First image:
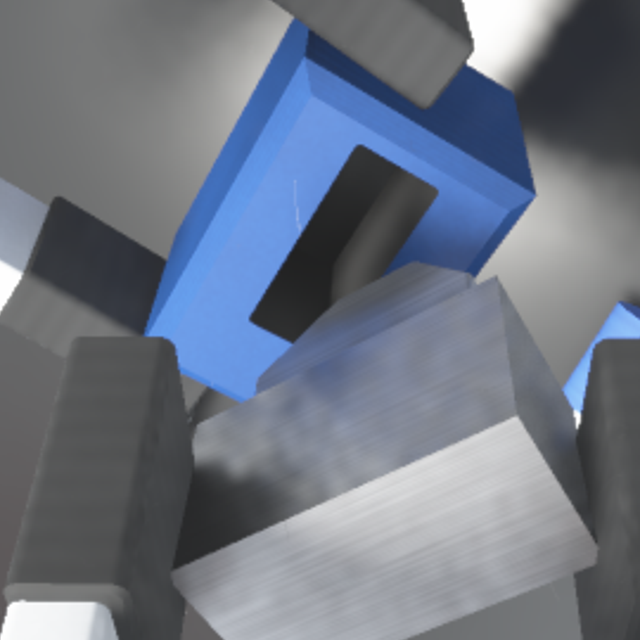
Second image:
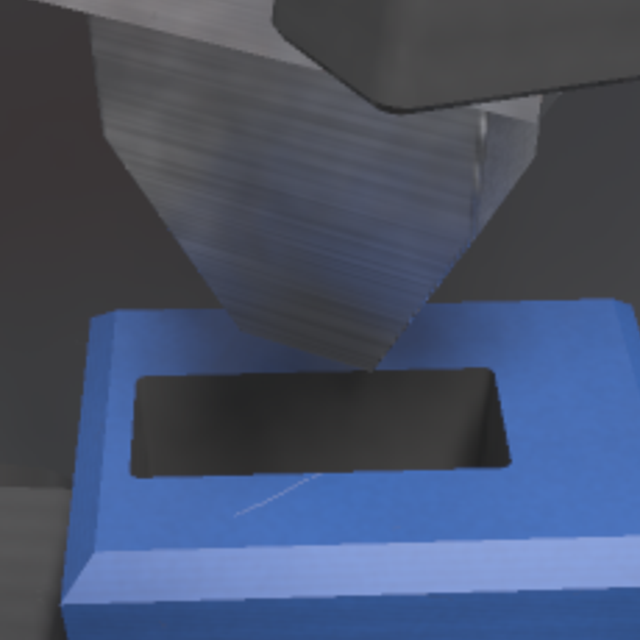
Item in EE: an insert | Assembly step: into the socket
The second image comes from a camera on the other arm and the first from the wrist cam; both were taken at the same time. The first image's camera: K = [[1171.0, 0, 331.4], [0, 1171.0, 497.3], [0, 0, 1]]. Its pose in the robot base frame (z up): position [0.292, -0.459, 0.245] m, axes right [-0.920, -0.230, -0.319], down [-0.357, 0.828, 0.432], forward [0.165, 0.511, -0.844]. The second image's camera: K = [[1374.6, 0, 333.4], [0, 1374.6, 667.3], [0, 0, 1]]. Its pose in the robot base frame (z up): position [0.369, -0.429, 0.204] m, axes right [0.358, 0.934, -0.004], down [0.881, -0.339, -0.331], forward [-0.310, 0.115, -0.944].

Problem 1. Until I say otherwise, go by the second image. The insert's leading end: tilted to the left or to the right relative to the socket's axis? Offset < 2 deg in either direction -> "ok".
ok
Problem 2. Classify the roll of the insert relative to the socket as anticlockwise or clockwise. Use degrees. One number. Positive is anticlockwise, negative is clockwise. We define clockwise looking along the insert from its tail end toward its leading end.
-28
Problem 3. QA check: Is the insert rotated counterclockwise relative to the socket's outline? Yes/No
No
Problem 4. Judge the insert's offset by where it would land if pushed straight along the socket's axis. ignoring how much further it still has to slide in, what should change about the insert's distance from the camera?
make it closer
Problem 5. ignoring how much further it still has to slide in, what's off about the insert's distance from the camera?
it's too far
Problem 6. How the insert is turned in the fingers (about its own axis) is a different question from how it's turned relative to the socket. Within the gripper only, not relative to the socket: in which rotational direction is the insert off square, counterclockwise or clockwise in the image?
Counterclockwise
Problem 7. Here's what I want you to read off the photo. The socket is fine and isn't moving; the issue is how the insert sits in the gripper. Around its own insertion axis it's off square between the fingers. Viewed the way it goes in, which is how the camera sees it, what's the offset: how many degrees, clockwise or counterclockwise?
30 degrees counterclockwise
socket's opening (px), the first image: (339, 258)
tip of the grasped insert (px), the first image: (383, 295)
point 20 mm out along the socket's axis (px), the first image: (333, 349)
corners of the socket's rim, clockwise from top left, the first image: (357, 141), (441, 190), (324, 360), (246, 320)
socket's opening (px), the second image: (318, 420)
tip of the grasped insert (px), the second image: (318, 334)
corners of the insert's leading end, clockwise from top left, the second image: (266, 298), (397, 337), (372, 372), (238, 330)
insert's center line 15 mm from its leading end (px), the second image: (317, 138)
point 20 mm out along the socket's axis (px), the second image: (317, 158)
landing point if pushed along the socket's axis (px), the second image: (318, 365)
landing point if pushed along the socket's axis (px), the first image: (383, 284)
